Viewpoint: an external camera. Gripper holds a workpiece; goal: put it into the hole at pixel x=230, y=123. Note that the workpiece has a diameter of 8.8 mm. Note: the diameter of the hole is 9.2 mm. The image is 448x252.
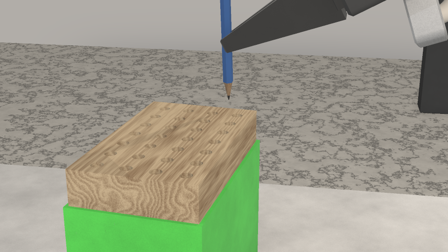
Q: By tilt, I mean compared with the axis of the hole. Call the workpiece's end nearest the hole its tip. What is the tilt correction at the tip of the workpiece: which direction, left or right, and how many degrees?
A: Left, 2°
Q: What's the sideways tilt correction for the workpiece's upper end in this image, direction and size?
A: Right, 2°
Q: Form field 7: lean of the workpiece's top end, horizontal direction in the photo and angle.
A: Left, 2°
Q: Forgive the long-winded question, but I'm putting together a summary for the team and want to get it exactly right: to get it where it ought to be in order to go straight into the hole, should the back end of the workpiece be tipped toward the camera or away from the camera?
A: Away
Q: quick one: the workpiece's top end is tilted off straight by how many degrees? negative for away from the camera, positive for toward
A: +10°
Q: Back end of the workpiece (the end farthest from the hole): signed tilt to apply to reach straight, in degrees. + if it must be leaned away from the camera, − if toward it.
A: 10°
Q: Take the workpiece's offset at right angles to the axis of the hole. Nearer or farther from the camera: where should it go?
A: nearer
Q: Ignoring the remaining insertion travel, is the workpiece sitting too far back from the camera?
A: Yes.
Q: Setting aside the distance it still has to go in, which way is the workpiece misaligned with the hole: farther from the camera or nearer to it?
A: Farther
